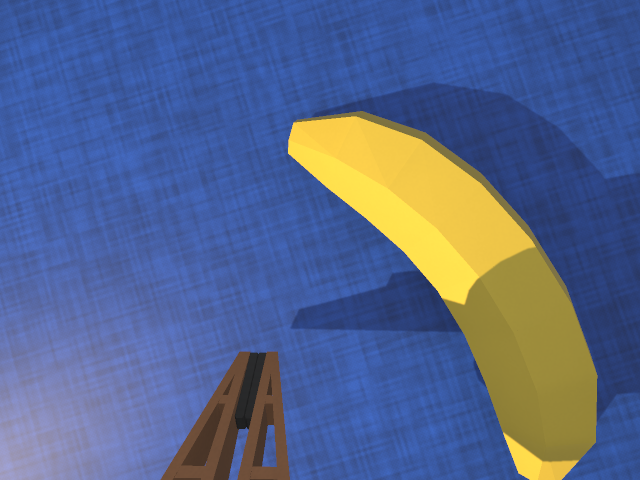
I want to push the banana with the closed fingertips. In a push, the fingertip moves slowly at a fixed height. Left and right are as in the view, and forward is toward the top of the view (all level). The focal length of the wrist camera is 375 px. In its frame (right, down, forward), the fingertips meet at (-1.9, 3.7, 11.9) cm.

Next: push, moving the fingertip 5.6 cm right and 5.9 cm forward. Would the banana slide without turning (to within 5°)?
No

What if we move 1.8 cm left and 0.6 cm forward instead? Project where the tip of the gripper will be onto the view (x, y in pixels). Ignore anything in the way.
(203, 337)

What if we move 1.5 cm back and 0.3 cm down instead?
(261, 401)

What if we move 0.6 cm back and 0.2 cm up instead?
(257, 378)
